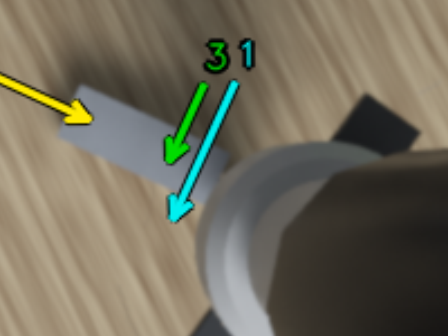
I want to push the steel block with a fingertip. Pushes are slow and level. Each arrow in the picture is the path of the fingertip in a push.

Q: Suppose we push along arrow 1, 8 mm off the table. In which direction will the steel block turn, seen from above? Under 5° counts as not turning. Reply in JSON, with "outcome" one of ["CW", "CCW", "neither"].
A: {"outcome": "CW"}
